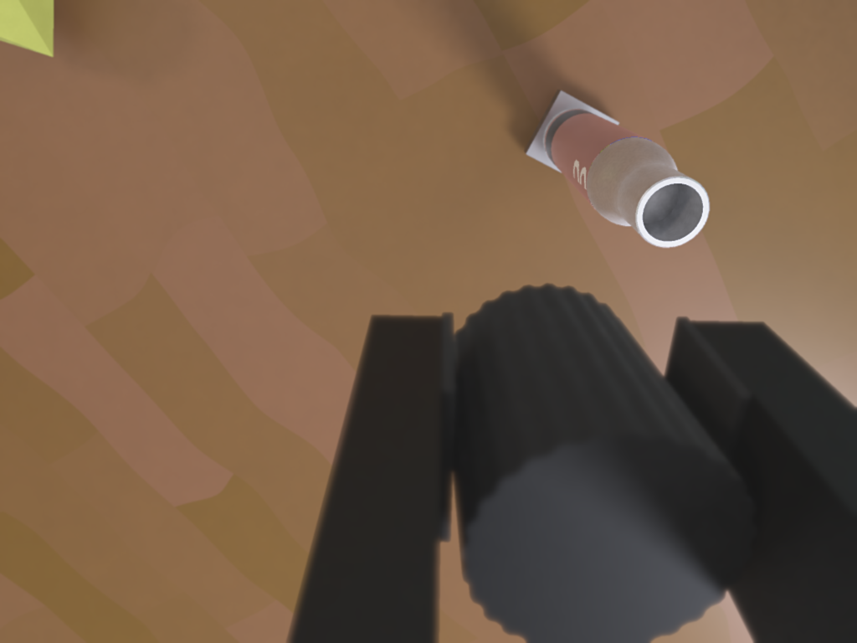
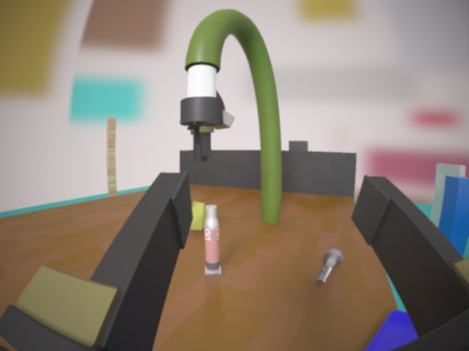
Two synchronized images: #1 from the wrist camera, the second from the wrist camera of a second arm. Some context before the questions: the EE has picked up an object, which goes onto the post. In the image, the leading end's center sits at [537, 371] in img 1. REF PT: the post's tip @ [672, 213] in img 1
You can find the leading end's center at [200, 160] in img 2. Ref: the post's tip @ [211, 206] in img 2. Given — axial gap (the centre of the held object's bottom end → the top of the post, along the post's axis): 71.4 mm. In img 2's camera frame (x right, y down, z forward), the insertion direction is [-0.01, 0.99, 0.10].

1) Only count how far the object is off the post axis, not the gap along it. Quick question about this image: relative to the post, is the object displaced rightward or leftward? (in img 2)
It's displaced leftward.
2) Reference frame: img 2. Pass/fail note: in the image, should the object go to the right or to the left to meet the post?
To the right
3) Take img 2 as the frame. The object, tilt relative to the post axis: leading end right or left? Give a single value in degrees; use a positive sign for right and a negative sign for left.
-1.3
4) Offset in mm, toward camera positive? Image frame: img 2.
-37 mm
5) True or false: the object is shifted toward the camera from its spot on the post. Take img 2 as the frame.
False
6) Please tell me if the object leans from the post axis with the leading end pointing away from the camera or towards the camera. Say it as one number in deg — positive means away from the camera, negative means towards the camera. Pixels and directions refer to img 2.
2.6
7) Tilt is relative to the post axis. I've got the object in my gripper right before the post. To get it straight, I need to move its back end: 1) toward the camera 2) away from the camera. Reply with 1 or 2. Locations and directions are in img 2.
2
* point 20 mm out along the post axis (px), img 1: [707, 239]
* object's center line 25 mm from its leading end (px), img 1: [594, 520]
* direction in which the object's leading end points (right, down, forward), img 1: [-0.02, -0.42, 0.91]
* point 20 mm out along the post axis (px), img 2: [211, 194]
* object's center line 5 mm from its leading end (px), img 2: [200, 158]
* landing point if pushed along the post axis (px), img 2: [200, 201]
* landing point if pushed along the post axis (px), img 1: [494, 216]
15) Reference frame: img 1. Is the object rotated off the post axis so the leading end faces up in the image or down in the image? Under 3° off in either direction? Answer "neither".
neither
